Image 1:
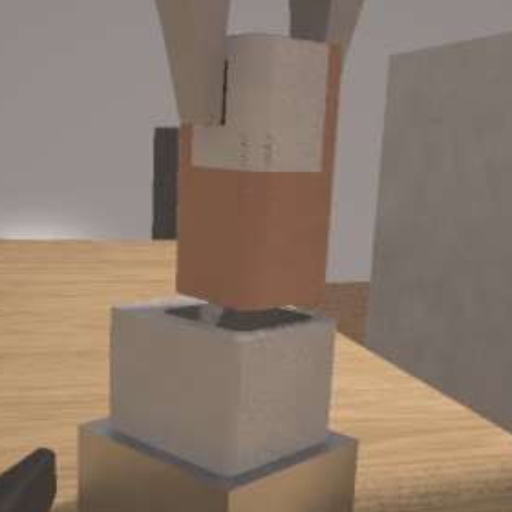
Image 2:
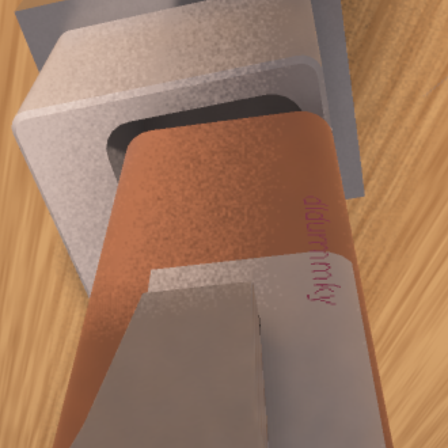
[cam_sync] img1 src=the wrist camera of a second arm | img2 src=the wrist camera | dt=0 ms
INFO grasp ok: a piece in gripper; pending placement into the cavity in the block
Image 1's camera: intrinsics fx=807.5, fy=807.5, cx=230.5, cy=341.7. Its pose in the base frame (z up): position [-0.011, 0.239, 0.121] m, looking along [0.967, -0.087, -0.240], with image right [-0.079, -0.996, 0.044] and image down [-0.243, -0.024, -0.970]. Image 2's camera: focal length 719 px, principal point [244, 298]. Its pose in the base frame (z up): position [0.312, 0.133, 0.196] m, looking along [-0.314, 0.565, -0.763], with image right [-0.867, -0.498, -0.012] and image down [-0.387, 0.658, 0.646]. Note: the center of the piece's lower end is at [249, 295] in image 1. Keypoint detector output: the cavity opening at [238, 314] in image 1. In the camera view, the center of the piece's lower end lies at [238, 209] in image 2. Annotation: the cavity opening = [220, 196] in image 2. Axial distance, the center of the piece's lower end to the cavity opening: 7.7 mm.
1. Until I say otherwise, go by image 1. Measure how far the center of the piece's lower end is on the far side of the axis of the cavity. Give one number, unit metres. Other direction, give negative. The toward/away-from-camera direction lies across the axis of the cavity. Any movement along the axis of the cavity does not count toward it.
-0.0026
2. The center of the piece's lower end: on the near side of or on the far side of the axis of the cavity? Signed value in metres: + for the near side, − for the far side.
0.0026
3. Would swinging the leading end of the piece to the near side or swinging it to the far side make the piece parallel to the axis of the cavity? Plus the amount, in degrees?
Near side, 1°
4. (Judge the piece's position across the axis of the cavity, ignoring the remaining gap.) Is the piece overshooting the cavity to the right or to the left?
right
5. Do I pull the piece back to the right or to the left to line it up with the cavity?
left
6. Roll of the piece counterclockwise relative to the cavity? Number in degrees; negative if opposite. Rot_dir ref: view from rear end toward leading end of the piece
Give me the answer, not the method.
-4
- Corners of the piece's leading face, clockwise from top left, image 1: [167, 291], [251, 280], [332, 299], [247, 313]
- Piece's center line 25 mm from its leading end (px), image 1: [253, 225]
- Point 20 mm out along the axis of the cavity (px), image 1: [241, 259]
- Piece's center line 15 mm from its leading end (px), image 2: [238, 252]
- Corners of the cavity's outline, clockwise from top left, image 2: [96, 127], [299, 87], [328, 255], [155, 283]
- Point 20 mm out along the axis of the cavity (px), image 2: [216, 249]
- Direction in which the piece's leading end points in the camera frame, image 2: [0.00, -0.65, 0.76]
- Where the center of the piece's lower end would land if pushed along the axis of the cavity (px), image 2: [239, 190]
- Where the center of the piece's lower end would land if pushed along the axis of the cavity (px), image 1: [248, 316]
